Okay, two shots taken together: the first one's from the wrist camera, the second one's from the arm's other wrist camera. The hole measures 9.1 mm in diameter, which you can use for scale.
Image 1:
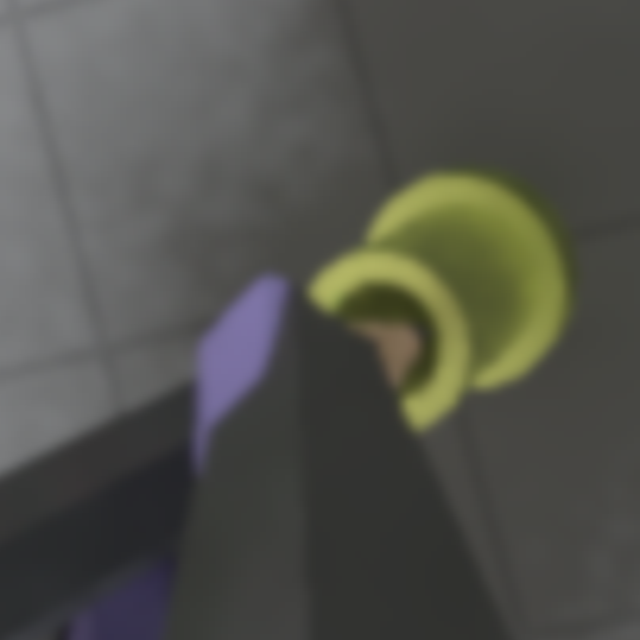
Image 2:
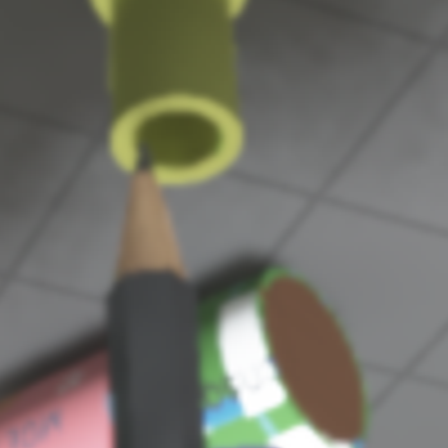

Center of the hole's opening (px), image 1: [382, 343]
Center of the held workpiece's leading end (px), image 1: [421, 331]
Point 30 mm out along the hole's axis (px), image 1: [242, 450]
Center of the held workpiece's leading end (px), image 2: [142, 144]
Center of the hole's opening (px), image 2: [176, 141]
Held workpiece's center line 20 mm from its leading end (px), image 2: [151, 318]
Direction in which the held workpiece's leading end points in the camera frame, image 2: [-0.06, -0.70, 0.71]
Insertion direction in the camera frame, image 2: [-0.04, -0.66, 0.75]
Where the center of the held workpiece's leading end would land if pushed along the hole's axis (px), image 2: [142, 133]
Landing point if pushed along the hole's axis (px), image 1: [426, 327]
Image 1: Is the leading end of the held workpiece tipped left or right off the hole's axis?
Right
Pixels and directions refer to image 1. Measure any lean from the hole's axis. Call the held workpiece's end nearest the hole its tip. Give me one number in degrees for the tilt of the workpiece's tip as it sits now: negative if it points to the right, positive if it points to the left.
-3°
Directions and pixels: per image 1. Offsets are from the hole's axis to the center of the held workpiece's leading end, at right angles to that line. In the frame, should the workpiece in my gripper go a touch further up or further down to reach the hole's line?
down
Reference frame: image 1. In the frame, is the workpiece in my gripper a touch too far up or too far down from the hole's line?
up
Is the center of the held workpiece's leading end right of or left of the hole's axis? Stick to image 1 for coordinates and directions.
Right
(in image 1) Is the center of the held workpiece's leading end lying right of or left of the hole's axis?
Right
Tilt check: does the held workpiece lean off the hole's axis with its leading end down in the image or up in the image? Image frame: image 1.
Down
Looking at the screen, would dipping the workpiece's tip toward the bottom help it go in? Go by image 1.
No
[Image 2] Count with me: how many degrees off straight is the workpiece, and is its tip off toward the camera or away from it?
4 degrees, toward the camera.
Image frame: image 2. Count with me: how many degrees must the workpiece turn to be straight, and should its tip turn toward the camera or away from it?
4 degrees, away from the camera.
